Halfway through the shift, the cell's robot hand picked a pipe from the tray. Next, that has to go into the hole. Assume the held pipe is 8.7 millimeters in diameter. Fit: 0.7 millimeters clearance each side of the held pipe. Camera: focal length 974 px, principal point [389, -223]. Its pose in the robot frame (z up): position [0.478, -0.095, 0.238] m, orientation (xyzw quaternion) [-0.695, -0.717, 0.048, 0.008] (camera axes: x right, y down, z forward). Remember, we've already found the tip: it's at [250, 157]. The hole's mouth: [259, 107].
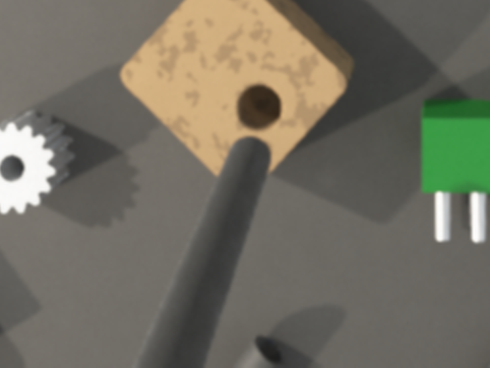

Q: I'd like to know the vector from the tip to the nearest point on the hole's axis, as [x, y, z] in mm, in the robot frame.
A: [-3.5, -2.7, 0.0]
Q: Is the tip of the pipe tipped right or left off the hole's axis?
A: Left
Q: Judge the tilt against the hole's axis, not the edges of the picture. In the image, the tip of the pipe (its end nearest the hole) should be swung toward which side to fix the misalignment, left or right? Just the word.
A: right
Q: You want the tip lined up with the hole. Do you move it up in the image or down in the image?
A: Up
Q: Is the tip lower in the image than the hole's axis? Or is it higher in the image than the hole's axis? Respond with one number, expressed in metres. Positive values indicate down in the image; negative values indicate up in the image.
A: 0.0036
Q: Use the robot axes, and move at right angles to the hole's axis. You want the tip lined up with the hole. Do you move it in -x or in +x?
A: -x
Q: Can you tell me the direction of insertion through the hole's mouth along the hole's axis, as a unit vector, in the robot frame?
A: [0.00, 0.00, -1.00]
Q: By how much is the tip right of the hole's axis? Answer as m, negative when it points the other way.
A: 0.0026
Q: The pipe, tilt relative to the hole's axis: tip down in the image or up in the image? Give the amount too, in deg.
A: Up, 6°
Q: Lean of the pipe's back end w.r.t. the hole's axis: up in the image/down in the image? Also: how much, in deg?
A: Down, 6°
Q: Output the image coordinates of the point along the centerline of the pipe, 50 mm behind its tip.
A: [194, 301]
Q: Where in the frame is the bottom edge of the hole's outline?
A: [259, 131]
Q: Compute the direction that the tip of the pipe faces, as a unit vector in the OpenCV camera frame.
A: [0.02, -0.03, 1.00]
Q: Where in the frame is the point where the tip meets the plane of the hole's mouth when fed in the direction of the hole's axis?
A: [271, 124]
